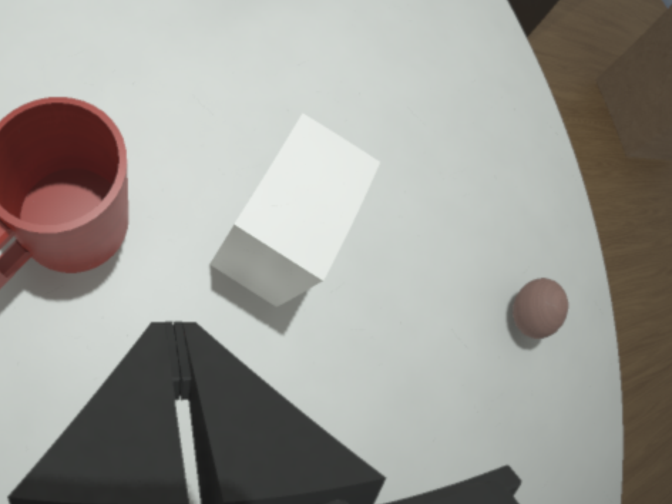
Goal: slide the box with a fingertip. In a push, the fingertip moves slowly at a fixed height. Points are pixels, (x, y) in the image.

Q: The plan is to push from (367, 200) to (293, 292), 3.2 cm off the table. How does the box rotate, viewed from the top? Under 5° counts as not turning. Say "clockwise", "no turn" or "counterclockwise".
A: clockwise
